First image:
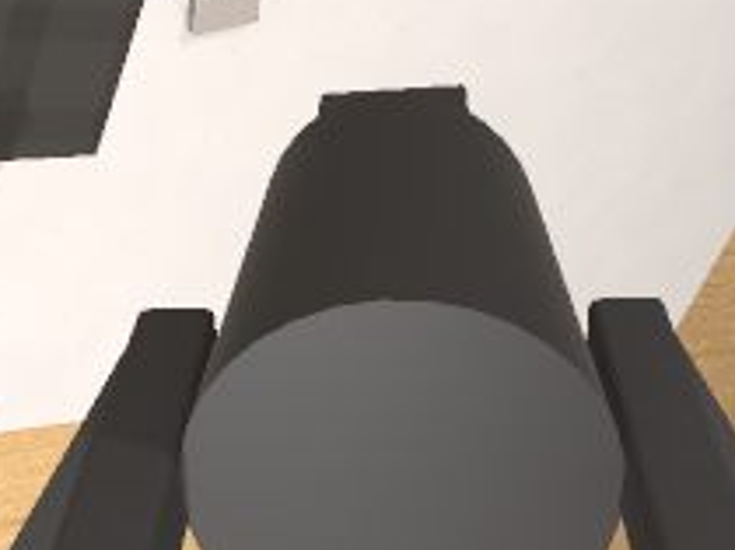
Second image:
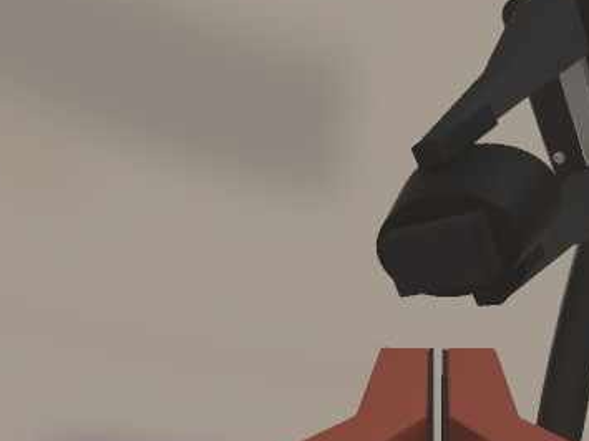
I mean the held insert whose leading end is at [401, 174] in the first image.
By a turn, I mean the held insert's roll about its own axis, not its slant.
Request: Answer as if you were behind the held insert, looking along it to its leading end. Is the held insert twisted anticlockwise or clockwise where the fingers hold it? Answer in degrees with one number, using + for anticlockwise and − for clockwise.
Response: 3.4
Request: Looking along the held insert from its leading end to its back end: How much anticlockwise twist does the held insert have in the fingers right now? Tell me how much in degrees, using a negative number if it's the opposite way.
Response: -3.4
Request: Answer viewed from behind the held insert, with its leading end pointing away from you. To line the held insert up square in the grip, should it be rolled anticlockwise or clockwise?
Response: Clockwise
